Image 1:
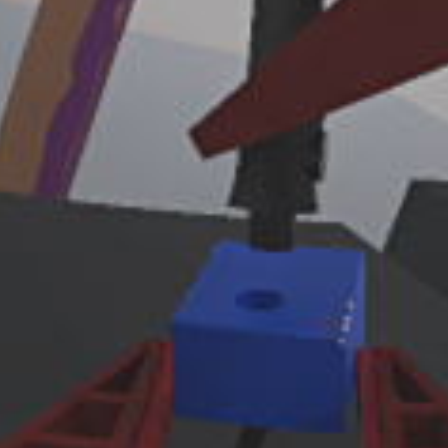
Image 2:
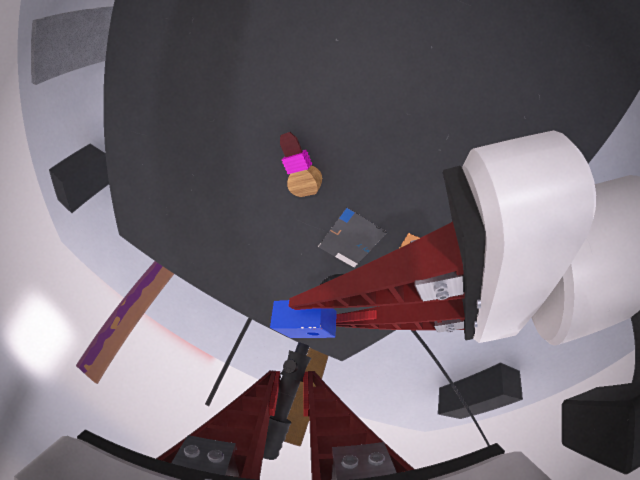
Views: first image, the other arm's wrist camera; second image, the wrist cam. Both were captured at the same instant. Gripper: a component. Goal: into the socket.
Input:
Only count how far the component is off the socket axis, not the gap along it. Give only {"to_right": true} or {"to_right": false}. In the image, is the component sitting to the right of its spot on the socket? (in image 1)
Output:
{"to_right": true}
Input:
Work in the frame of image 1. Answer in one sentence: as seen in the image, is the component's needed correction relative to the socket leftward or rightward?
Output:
Its needed correction is leftward.
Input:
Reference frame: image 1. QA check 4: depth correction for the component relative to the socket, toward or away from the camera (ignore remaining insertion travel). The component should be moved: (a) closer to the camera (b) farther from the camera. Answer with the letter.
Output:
a
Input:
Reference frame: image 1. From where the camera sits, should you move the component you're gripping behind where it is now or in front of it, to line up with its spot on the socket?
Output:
In front
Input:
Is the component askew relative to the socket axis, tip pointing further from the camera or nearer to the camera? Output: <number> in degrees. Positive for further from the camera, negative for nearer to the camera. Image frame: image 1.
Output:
-14.3
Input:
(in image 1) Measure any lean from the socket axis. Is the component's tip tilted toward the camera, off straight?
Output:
Yes.
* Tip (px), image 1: (270, 248)
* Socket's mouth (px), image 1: (259, 299)
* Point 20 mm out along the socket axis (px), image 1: (258, 168)
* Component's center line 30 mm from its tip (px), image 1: (285, 43)
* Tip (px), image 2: (303, 344)
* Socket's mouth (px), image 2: (313, 333)
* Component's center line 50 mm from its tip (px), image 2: (273, 426)
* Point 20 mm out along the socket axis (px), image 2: (310, 369)
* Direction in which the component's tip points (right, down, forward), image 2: [0.32, -0.82, 0.47]
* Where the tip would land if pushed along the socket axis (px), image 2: (304, 333)
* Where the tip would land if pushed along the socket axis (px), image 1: (270, 285)
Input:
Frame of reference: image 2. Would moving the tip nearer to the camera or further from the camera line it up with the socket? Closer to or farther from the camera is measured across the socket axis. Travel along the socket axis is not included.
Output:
Nearer
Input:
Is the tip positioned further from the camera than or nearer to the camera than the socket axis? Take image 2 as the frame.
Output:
Further
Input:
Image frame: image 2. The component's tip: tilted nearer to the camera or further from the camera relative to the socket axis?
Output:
Nearer
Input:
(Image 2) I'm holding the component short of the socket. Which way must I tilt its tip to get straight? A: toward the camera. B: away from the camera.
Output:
B
